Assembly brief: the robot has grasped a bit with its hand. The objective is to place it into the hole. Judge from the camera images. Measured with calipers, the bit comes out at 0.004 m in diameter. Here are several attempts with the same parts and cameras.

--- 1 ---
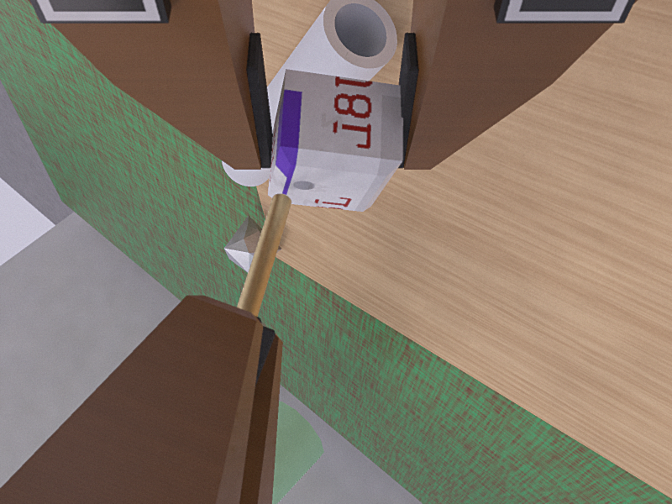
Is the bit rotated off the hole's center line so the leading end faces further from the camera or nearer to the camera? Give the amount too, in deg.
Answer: 18° further

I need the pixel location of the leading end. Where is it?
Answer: (282, 198)

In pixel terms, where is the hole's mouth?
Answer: (304, 185)

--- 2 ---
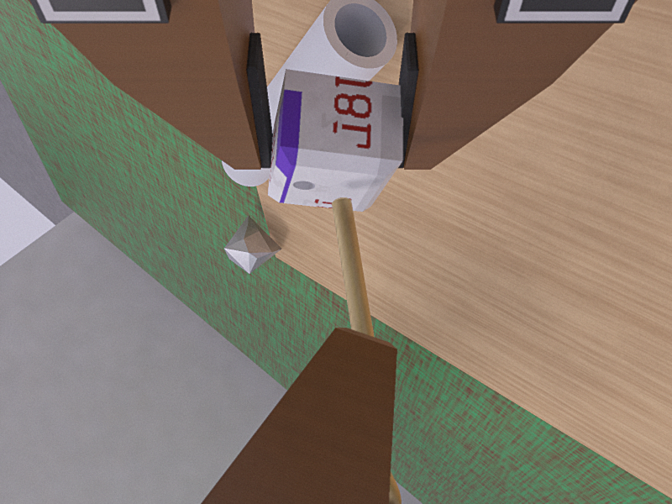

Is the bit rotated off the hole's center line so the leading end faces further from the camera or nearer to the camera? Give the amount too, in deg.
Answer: 0°

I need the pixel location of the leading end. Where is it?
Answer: (341, 200)

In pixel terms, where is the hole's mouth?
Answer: (304, 185)

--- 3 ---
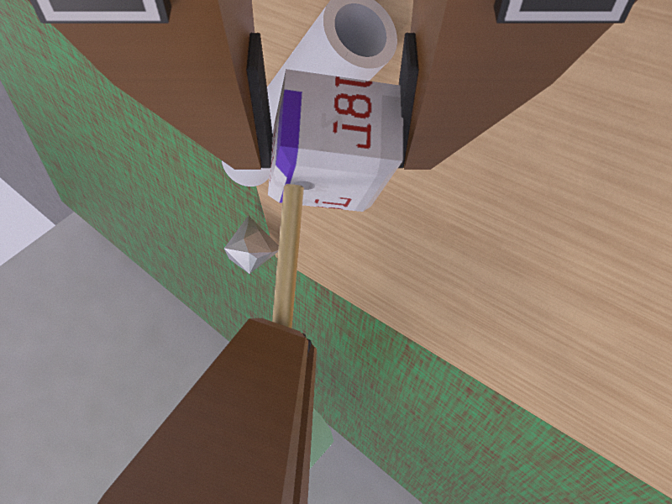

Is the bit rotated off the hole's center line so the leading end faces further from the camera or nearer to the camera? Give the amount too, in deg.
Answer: 20° nearer

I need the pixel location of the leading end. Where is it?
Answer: (294, 184)

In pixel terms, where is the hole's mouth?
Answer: (304, 185)

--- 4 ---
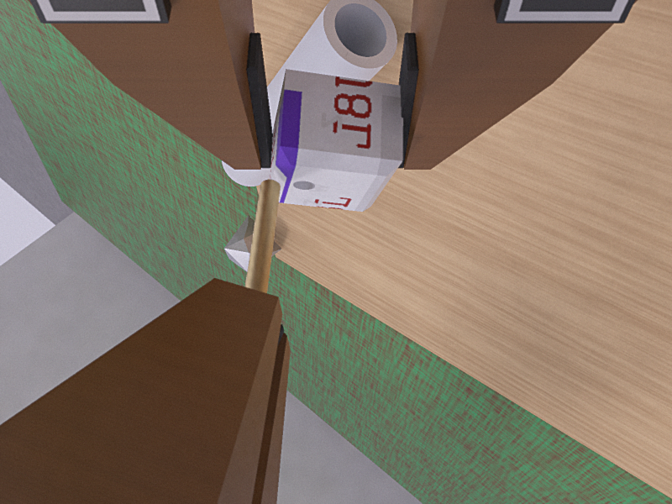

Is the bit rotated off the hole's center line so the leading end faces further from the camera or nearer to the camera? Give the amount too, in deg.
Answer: 17° further

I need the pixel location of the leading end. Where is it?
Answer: (270, 184)

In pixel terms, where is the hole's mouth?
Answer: (304, 185)

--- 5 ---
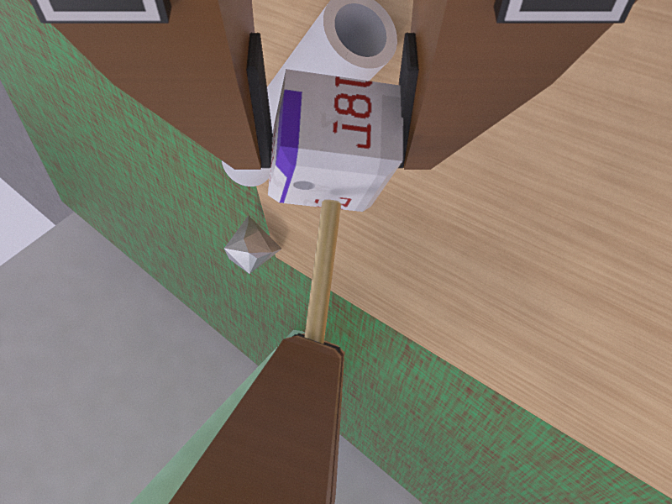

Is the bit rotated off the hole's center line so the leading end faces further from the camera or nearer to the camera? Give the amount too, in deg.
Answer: 13° nearer

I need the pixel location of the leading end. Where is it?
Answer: (331, 200)

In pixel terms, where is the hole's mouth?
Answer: (304, 185)

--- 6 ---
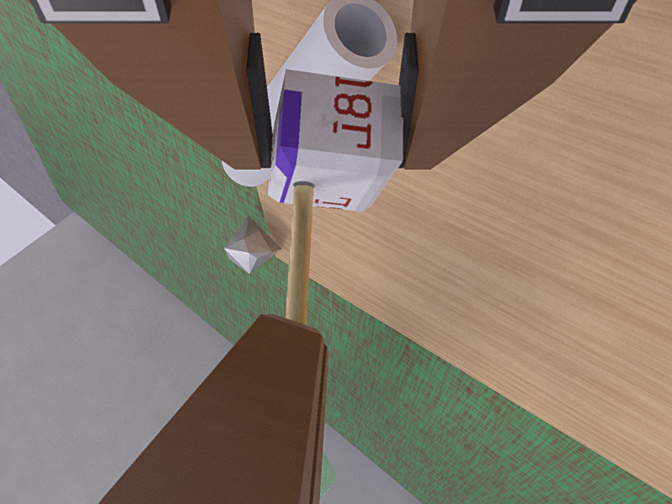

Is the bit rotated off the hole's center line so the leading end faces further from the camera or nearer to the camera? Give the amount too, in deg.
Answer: 0°

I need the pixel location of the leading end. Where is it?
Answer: (303, 187)

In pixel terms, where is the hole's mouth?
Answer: (304, 185)

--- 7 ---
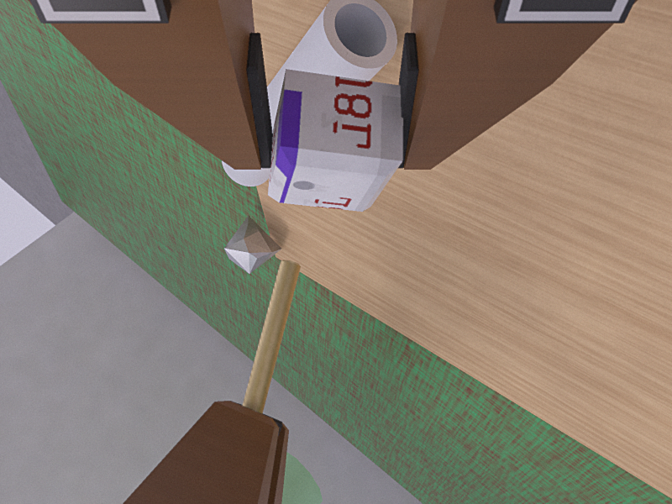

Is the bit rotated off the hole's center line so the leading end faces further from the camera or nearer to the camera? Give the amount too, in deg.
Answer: 6° nearer

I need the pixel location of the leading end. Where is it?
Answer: (291, 262)

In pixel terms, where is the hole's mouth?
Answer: (304, 185)

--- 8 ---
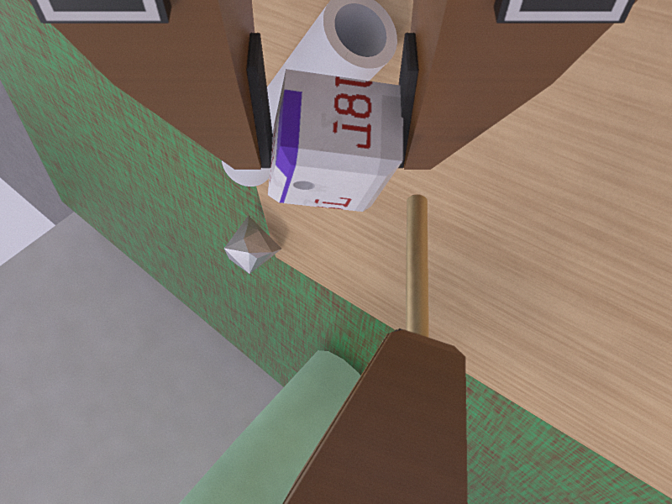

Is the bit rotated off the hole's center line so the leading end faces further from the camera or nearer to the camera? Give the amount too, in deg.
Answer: 11° further

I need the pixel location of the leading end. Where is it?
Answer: (416, 198)

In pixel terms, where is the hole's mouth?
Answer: (304, 185)
